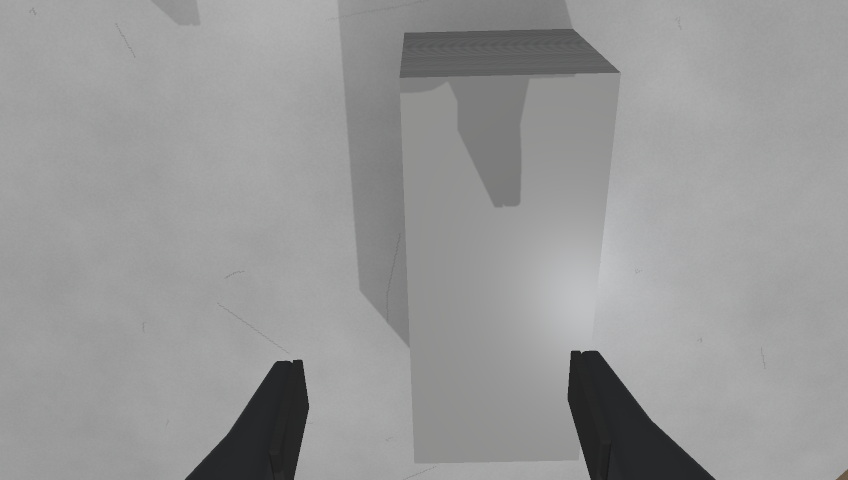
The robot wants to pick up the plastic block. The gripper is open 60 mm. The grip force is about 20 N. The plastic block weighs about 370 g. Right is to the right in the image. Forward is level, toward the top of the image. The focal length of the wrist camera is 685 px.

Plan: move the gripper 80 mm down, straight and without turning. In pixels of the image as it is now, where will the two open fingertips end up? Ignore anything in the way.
(341, 229) and (522, 222)

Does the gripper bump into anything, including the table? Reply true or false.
true

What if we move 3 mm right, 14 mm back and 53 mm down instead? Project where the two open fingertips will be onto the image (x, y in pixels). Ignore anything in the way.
(345, 308) and (540, 301)

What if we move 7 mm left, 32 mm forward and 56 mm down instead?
(302, 163) and (516, 155)
